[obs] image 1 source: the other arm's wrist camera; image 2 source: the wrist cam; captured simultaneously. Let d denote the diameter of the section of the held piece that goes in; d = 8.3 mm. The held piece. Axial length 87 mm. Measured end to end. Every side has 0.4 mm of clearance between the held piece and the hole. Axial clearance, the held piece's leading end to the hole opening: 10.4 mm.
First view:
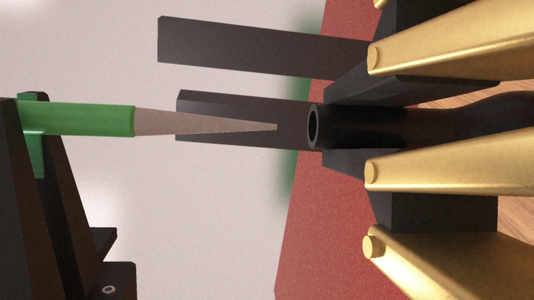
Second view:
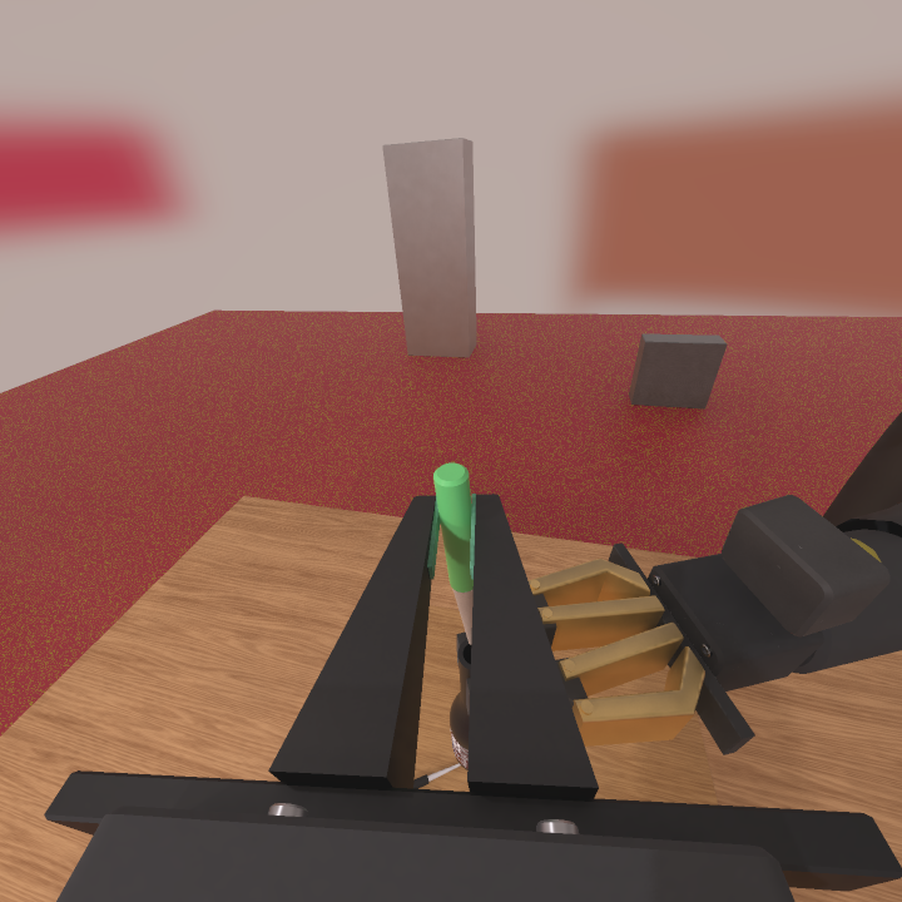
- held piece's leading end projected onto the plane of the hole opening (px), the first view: (311, 128)
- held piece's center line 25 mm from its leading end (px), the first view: (190, 123)
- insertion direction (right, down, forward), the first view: [0.99, 0.02, 0.14]
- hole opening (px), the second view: (474, 653)
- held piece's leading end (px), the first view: (276, 127)
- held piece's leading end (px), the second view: (470, 642)
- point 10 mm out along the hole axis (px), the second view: (473, 641)

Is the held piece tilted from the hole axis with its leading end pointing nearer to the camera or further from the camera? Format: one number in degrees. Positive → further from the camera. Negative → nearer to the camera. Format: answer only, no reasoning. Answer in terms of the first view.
-2

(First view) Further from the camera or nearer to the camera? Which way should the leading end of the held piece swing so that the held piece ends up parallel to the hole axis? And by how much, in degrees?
further, 2°

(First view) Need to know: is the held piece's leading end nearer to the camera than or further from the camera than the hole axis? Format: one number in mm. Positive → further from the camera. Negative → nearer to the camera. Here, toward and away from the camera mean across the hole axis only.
1.3

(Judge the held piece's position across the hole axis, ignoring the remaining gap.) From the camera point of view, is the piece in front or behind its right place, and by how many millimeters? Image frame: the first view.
Behind, 1.3 mm
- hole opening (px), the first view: (312, 126)
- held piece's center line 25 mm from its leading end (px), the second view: (466, 606)
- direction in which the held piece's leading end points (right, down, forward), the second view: [0.09, 0.79, 0.60]

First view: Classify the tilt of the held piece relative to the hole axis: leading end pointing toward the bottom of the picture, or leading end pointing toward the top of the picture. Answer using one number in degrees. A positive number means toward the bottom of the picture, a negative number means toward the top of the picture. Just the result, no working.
0
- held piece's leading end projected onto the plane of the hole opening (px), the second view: (471, 655)
